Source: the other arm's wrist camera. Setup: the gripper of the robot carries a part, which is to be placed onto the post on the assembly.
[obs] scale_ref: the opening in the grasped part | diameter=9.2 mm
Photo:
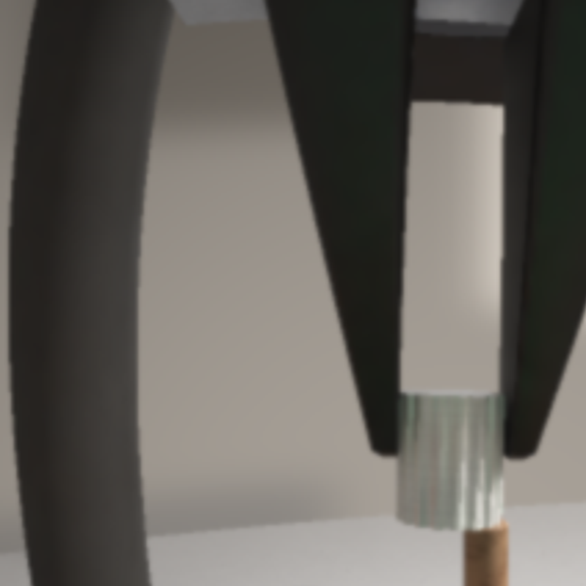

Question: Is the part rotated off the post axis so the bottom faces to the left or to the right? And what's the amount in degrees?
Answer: 3 degrees left
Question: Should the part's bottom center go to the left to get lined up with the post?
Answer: No
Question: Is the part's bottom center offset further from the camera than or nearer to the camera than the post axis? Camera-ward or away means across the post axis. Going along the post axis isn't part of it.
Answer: Nearer
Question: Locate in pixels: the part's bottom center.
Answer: (448, 518)
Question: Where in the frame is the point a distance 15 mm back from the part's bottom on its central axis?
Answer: (450, 434)
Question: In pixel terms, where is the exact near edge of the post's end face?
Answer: (486, 522)
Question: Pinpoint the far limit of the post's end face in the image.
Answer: (485, 515)
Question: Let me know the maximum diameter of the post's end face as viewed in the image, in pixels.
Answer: 34
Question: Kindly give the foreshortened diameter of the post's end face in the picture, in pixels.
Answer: 7
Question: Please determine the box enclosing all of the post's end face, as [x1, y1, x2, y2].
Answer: [468, 515, 502, 522]
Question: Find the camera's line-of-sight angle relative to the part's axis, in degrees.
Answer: 77
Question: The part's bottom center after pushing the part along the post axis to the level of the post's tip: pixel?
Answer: (448, 531)
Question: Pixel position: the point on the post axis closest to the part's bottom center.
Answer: (485, 506)
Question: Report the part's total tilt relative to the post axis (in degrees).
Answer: 3
